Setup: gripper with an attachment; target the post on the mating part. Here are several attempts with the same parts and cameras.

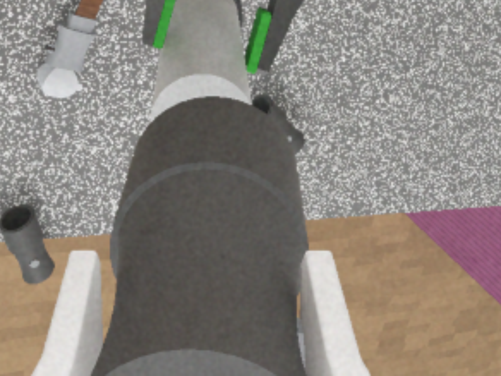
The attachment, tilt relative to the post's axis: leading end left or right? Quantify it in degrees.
Right, 3°
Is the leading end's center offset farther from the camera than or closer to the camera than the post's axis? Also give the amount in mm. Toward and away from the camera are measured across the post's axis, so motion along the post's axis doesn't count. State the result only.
Closer, 2.9 mm
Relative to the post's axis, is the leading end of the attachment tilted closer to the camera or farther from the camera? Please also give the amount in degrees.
Farther, 1°

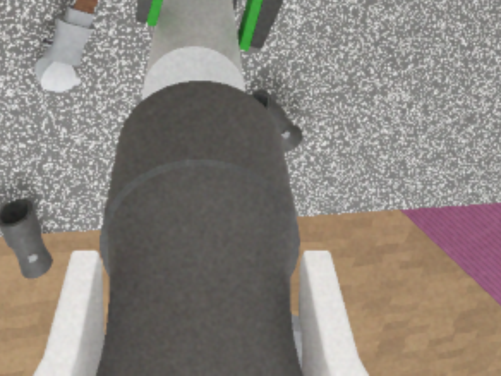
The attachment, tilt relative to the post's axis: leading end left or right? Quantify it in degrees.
0°
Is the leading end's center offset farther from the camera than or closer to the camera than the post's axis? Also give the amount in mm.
Closer, 1.5 mm
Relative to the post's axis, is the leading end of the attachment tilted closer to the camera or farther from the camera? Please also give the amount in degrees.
Closer, 5°

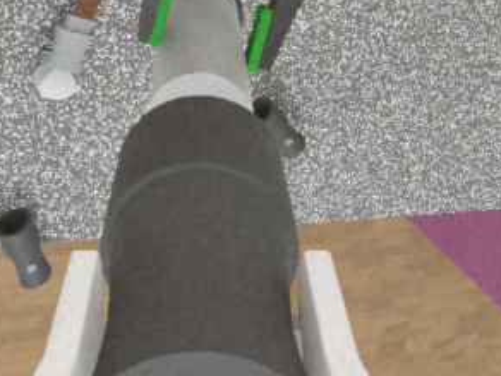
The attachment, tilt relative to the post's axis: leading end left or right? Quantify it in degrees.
0°
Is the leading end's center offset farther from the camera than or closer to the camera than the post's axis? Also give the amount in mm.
0.0 mm
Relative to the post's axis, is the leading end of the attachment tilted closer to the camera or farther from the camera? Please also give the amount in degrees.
0°

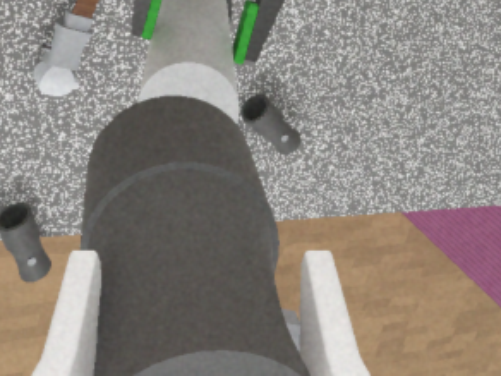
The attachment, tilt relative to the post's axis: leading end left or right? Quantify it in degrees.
Left, 6°
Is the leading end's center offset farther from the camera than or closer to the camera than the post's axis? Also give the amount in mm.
Closer, 1.8 mm
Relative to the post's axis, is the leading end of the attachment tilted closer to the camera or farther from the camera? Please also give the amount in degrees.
0°
